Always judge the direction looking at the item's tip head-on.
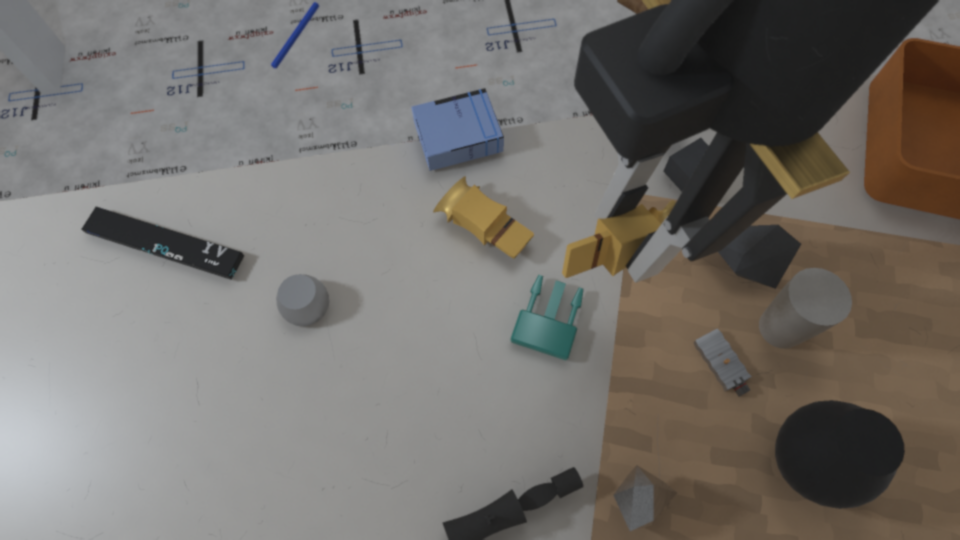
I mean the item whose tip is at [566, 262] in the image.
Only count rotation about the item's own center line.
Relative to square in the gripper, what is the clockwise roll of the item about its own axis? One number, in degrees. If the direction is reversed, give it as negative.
-16
